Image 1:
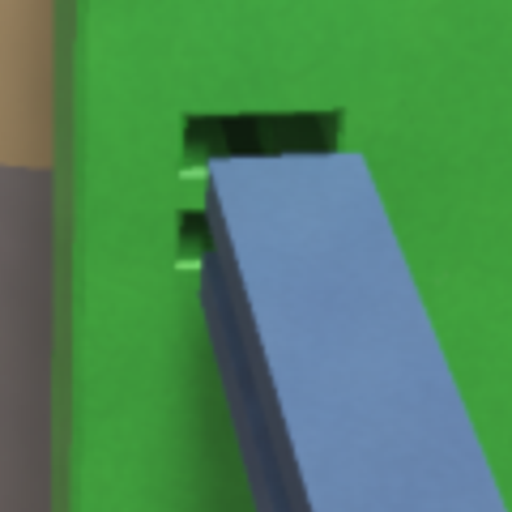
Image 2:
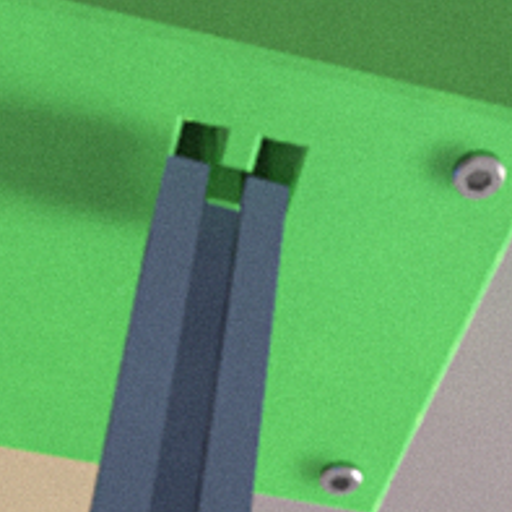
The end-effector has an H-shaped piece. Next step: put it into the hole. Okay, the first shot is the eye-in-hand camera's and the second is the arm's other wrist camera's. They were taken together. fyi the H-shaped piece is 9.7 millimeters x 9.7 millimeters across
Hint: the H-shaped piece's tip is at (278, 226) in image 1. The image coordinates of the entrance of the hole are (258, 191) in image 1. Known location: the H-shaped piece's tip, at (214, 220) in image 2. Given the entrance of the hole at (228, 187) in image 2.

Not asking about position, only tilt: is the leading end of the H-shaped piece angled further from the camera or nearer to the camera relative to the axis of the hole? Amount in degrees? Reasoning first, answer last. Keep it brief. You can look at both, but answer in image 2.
Leading end at (214, 220)
20 mm back along its center line: (184, 396)
If it were straight, that would be at (209, 393)
The difference has a component of 4.8 px further from the camera
At about 10.42 px/mm, that's 4.8 / 10.42 = 0.5 mm
Its back end leans asin(0.5 / 20) = 1° that way, so its leading end points nearer to the camera
=> 1 deg nearer

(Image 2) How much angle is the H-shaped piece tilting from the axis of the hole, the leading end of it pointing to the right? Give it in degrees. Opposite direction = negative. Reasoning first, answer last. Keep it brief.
Leading end at (214, 220)
20 mm back along its center line: (184, 396)
If it were straight, that would be at (209, 393)
The difference has a component of 24.8 px to the left
At about 14.09 px/mm, that's 24.8 / 14.09 = 1.8 mm
Its back end leans asin(1.8 / 20) = 5° that way, so its leading end points to the right
=> 5

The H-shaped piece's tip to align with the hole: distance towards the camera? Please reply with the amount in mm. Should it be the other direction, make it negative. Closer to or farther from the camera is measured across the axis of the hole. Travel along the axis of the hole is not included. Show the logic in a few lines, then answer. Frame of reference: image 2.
Image 2: leading end at (214, 220), hole at (228, 187)
Image 1: leading end at (278, 226), hole at (258, 191)
Let g be the gap along the axis, d the offset away from image 2's camera, and s the offset to the right in image 2
s ≈ -1.1 mm
In image 2 it looks 2.5 mm out along the axis: 0.57 g + 0.82 d + 0.01 s = 2.5
In image 1 it looks 0.6 mm across the axis (right is positive): 0.99 d + 0.11 s = 0.6
Solving: g = 3.4 mm, d = 0.7 mm
=> 0.7

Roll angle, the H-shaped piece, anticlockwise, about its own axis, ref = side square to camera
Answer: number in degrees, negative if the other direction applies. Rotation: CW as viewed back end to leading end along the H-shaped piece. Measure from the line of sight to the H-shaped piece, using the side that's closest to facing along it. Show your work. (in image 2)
Across its leading end, its midline runs from (155, 204) to (272, 235)
Square to the camera, that would run from (154, 209) to (273, 231)
So it's rolled about 6° clockwise
=> -6
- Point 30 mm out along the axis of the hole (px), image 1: (325, 418)
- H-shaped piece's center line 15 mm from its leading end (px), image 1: (320, 352)
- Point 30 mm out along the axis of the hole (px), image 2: (224, 453)
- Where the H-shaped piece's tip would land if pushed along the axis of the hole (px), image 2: (214, 194)
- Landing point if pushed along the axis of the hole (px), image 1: (271, 204)
